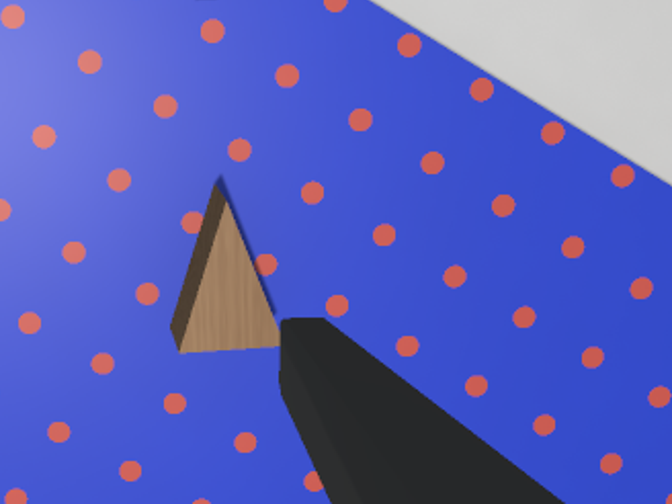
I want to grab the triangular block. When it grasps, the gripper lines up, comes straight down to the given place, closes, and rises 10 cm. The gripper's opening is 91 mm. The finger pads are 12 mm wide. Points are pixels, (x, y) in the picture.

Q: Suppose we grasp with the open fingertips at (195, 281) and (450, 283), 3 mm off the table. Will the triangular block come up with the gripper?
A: No
